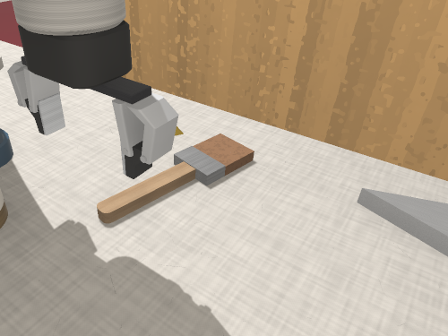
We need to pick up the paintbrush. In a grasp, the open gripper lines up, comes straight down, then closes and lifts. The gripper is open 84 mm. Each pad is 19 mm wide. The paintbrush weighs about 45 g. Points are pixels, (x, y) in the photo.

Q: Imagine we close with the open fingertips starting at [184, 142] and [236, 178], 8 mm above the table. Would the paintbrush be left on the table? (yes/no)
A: no
